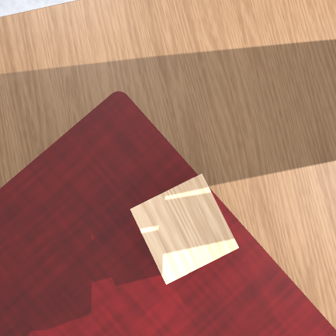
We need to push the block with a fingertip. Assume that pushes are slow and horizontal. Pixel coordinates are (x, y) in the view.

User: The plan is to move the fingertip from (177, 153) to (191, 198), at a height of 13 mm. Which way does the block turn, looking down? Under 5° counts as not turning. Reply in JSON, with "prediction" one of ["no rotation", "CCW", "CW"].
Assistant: {"prediction": "CW"}
